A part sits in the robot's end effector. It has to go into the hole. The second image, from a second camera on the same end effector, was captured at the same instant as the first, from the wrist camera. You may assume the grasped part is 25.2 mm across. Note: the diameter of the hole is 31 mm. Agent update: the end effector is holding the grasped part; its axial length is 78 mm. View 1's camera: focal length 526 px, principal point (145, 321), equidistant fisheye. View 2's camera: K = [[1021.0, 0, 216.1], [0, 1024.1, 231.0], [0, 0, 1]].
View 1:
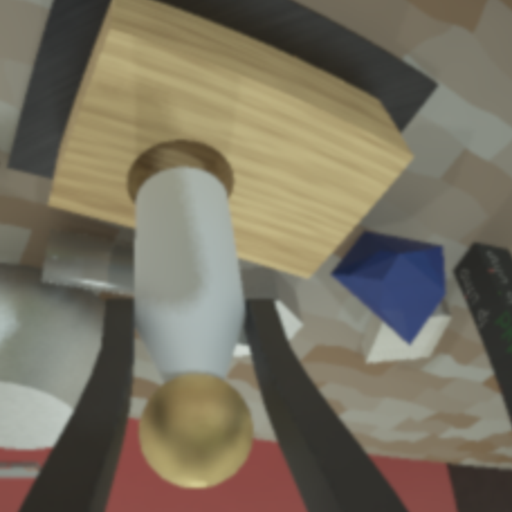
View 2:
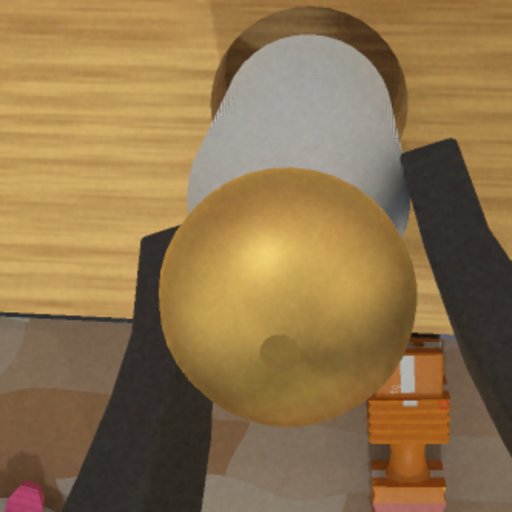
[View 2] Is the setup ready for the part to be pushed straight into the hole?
Yes. It's lined up and straight, so push it straight in.
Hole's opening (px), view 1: (180, 184)
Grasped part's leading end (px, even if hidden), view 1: (181, 202)
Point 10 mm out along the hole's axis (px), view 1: (182, 206)
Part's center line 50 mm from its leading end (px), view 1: (192, 357)
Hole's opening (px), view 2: (308, 106)
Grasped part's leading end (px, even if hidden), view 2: (306, 118)
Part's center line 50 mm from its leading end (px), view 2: (294, 230)
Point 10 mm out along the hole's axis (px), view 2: (306, 121)
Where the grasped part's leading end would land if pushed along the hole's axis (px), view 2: (308, 106)
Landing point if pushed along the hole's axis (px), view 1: (180, 184)
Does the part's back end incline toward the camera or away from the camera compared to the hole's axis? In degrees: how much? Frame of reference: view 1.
0°
